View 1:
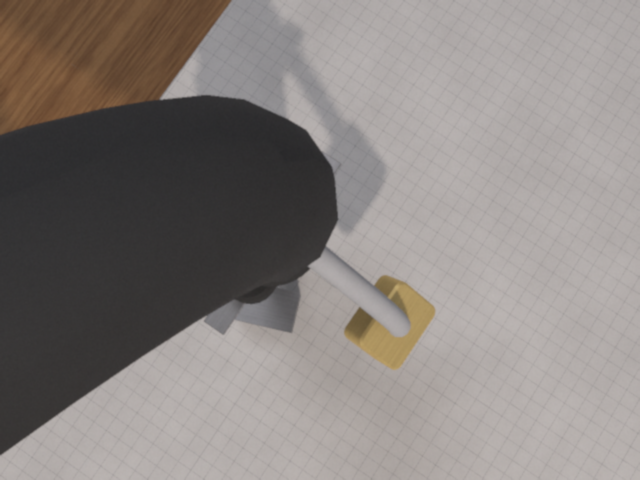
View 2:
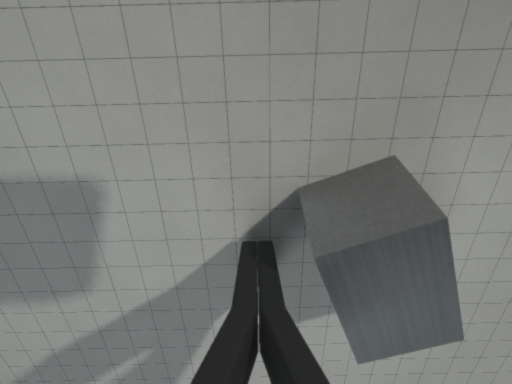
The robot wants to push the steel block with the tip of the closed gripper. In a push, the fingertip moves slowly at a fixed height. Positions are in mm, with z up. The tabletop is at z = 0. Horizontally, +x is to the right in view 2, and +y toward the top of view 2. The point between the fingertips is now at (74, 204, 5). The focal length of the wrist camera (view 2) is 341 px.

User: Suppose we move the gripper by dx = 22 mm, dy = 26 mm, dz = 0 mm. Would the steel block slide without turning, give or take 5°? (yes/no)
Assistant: no

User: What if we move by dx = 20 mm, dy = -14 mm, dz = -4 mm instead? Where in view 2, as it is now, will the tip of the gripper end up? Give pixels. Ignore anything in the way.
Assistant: (313, 285)
